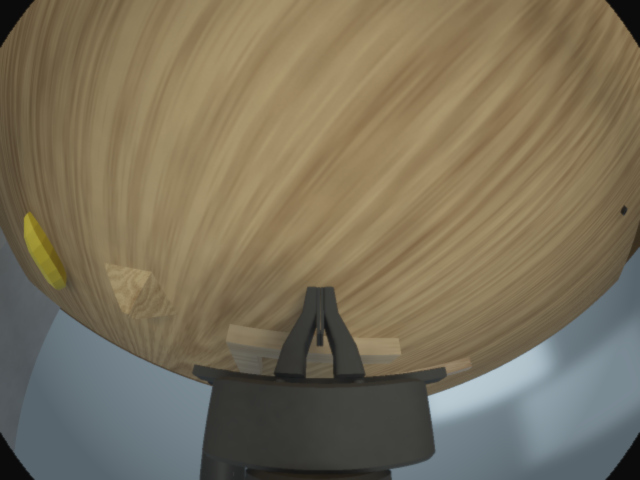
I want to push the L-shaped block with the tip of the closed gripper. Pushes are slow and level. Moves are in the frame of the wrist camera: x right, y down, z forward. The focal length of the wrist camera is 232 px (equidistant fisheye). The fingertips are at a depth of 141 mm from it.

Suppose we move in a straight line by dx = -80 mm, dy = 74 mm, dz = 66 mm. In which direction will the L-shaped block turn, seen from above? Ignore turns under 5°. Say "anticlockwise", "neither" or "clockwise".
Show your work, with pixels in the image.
The push goes from [320, 295] to [241, 347].
In the image, it goes mostly left.
The center of mass is at [289, 354].
The push's line passes above the center of mass.
Pushing left, above the center of mass, turns it counterclockwise.
Answer: anticlockwise
